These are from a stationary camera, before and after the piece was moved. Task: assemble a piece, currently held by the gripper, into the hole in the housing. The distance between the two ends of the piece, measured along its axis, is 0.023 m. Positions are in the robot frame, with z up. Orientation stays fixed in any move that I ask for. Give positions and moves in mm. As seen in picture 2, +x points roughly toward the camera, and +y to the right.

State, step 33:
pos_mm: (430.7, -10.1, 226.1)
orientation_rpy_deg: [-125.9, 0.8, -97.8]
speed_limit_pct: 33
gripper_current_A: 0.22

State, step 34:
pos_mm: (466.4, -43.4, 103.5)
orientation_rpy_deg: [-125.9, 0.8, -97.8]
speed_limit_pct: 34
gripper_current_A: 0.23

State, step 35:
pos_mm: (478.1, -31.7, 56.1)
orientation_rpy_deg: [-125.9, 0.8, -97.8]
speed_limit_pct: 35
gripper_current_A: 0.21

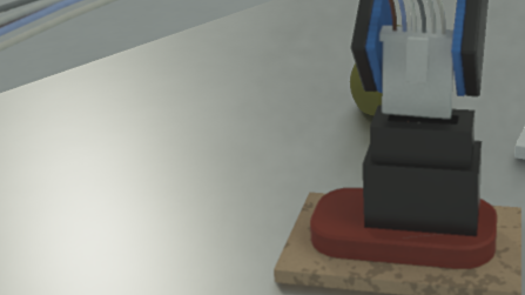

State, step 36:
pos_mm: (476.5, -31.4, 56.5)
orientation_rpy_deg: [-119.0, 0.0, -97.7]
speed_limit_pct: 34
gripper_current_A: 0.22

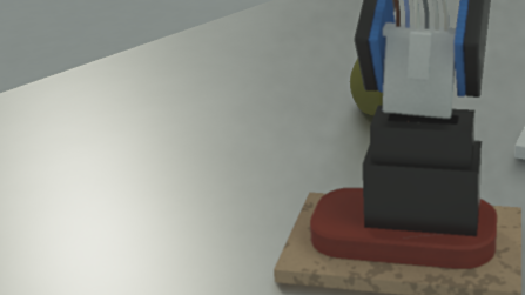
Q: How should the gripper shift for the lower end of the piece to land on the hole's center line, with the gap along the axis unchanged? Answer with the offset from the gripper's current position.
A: (0.5, 1.7, 0.0)
